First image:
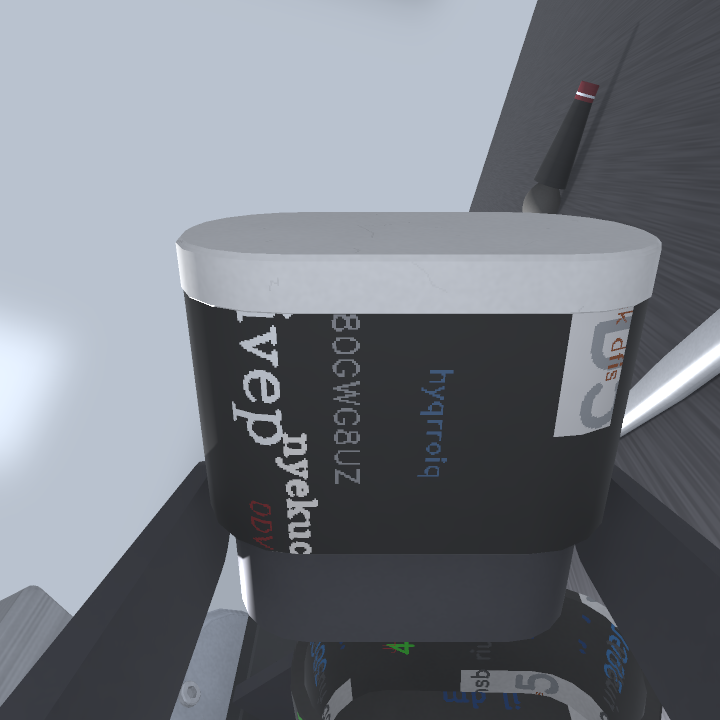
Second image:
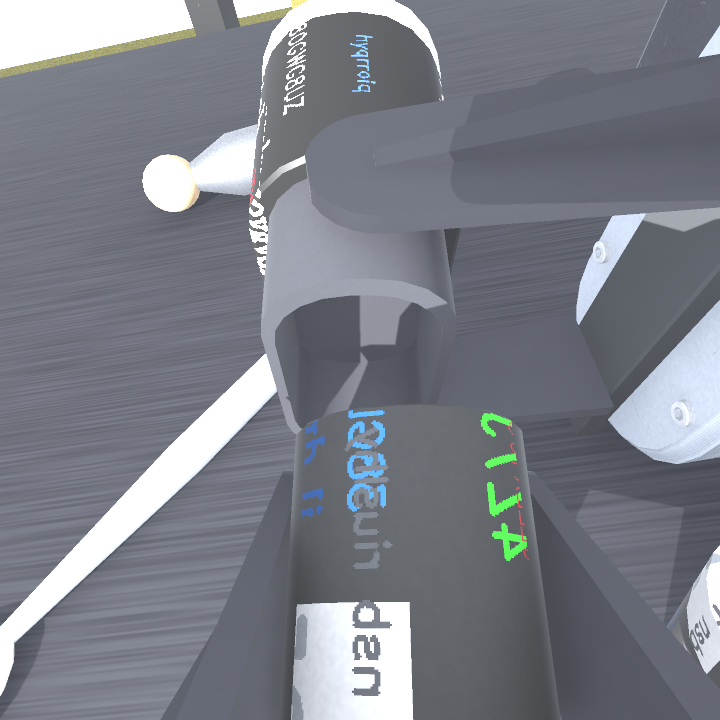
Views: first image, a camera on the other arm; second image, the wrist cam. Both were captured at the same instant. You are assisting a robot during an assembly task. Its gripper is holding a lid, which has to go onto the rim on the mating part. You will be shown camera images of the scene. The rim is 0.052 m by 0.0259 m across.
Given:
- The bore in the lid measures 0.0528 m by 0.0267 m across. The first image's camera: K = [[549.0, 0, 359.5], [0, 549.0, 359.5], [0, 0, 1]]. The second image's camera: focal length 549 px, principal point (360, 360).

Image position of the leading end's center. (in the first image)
(467, 658)

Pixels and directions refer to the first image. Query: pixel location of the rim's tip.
(401, 575)

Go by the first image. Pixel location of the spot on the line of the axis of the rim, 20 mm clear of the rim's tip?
(397, 660)

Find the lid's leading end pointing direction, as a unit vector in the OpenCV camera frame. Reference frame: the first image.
[-0.06, -0.91, -0.41]

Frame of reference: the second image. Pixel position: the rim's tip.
(359, 384)

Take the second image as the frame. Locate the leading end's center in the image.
(407, 469)

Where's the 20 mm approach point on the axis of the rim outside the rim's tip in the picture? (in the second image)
(363, 514)

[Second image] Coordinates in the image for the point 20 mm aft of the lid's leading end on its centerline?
(411, 603)

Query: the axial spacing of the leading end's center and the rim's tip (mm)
10

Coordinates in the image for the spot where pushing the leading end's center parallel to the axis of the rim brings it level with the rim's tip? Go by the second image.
(402, 411)

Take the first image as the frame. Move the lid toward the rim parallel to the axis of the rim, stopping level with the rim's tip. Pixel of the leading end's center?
(472, 610)

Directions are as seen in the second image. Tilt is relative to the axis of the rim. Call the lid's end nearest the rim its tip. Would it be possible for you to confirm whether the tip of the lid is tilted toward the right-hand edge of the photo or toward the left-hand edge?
It is tilted toward the right-hand edge.

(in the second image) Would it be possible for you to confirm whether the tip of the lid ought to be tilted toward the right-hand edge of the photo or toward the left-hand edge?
It ought to be tilted toward the left-hand edge.

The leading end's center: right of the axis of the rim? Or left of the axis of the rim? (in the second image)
right

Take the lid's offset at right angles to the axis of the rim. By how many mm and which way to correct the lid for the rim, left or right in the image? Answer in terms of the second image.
7 mm left

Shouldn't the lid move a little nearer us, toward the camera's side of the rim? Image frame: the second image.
Yes

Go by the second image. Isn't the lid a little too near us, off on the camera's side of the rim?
No

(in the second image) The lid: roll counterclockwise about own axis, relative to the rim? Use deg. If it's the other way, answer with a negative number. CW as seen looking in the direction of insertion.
4.0

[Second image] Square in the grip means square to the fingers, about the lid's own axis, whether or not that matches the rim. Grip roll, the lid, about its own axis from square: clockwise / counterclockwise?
counterclockwise

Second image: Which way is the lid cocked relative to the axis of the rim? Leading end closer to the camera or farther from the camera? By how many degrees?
3.6° closer

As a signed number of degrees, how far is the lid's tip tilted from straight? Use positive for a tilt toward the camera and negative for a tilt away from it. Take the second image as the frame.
+3.6°

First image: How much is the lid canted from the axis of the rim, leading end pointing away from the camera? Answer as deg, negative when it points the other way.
-2.5

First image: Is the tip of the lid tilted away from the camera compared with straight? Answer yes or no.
no
